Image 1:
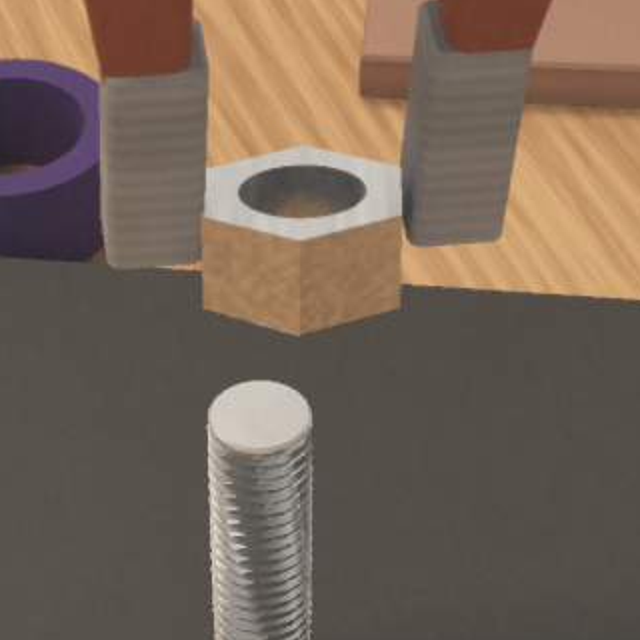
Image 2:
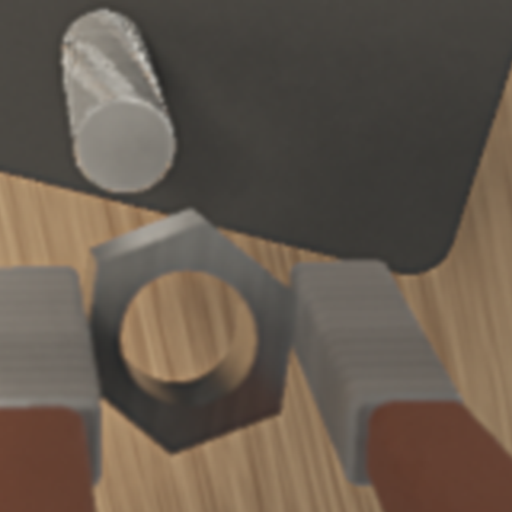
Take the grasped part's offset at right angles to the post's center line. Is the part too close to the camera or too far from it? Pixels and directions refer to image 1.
Too close

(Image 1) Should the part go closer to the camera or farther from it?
Farther

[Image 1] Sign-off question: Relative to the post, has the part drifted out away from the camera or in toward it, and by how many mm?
In toward the camera, 7.6 mm

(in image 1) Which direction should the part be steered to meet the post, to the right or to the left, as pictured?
It should be steered to the left.

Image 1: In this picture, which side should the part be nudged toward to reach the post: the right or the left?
It should be nudged toward the left.

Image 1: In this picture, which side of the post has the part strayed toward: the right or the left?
It has strayed toward the right.

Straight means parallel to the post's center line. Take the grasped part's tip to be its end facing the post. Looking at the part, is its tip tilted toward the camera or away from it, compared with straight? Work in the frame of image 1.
toward
